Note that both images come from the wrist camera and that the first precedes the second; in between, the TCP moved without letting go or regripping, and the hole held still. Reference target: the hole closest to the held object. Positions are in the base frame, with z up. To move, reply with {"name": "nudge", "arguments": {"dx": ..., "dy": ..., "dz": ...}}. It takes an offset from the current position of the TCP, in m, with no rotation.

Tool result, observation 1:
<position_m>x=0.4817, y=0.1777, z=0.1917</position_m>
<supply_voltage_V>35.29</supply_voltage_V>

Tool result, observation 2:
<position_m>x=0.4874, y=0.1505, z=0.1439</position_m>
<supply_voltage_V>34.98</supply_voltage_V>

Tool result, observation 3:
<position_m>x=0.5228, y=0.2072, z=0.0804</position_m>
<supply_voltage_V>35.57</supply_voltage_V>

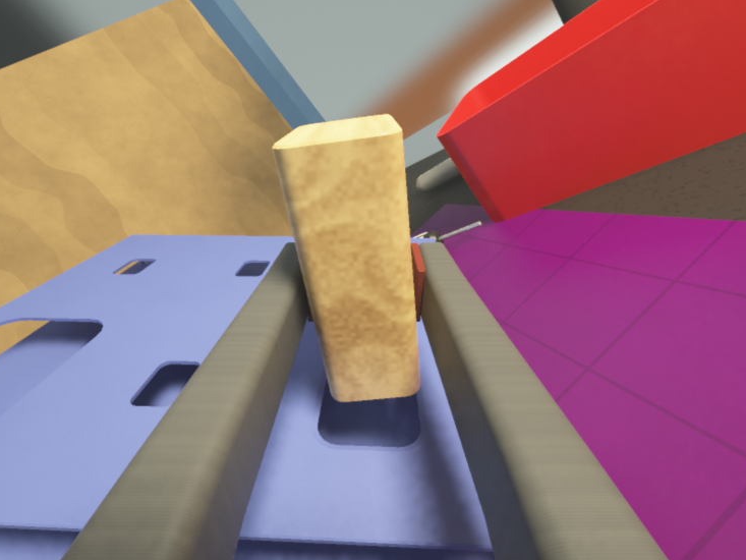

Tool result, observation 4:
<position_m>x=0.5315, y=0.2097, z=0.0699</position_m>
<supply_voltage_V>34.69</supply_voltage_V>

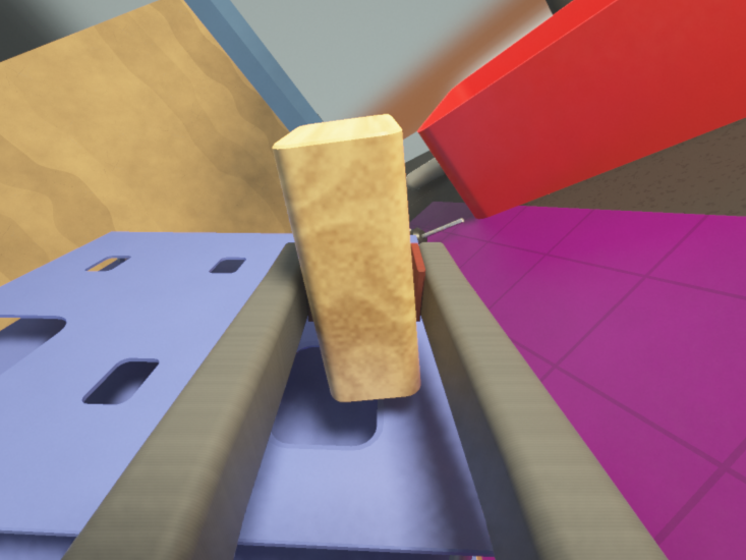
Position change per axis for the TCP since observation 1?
x=0.0498, y=0.0320, z=-0.1218
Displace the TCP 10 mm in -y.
{"name": "nudge", "arguments": {"dx": 0.0000, "dy": -0.0100, "dz": 0.0000}}
